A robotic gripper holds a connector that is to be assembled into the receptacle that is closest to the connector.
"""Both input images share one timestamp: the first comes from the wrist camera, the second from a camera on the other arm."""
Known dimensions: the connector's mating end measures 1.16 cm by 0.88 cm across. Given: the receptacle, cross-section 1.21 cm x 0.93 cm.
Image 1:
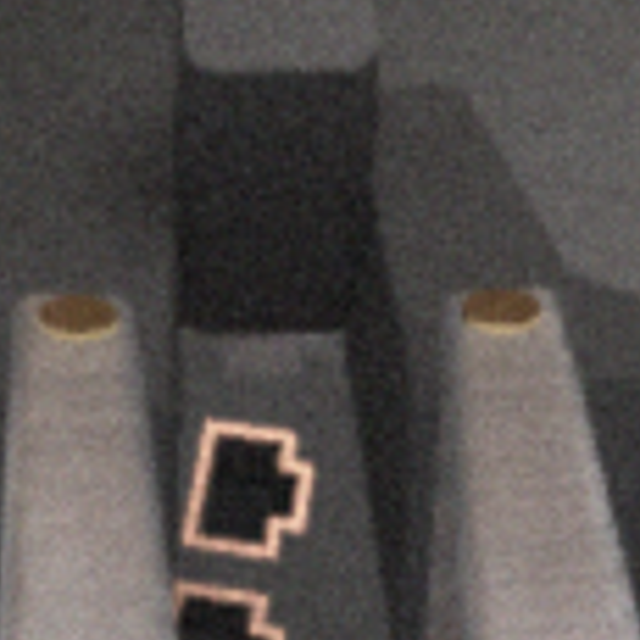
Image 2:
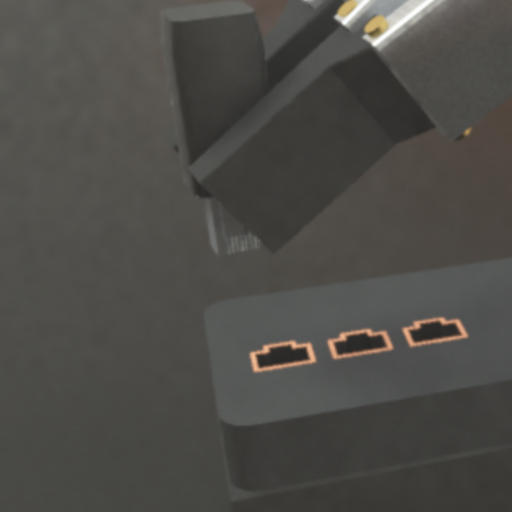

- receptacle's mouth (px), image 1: (240, 488)
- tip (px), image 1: (259, 318)
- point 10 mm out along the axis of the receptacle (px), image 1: (241, 453)
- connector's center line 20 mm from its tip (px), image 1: (265, 208)
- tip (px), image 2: (241, 246)
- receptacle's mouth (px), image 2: (282, 357)
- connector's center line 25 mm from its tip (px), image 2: (225, 137)
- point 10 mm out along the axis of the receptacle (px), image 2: (277, 319)
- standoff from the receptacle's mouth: 0.0291 m
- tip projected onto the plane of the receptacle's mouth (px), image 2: (257, 360)
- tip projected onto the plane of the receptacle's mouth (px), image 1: (252, 438)

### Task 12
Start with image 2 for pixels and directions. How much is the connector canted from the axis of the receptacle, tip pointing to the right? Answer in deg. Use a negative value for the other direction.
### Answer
0

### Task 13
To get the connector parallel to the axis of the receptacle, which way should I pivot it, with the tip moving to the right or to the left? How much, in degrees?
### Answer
0 deg

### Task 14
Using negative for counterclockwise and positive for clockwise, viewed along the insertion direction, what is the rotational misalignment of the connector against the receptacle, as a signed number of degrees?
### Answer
-10°

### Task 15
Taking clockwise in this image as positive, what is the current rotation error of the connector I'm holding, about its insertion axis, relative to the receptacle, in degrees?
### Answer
-10°

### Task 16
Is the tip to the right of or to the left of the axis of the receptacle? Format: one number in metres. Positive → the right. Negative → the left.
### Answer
-0.0058

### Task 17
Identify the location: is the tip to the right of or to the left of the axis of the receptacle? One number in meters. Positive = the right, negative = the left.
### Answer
-0.0058
